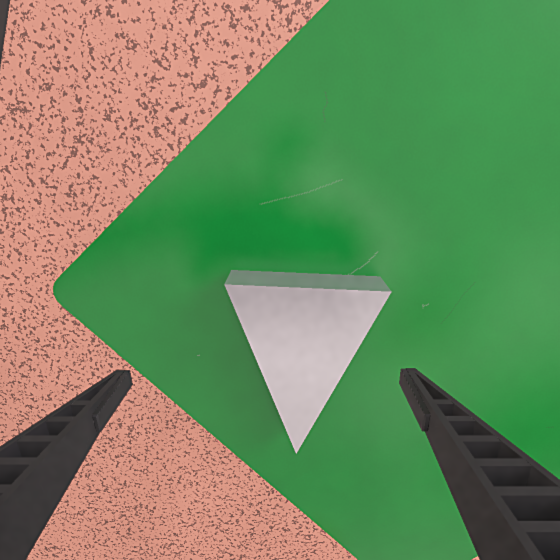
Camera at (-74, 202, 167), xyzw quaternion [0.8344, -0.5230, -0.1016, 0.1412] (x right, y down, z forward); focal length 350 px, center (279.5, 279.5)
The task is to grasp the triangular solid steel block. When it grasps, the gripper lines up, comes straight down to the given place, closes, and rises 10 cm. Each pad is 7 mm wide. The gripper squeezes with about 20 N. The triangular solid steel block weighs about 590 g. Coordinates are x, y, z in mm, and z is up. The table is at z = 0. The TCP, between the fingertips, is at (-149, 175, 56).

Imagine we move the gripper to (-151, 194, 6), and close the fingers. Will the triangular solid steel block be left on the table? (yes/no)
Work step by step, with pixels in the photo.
Open fingertips: (136, 306) and (335, 304)
Their height above the table: 6 mm
Way in: a finger hits the triangular solid steel block at (340, 311).
Answer: yes
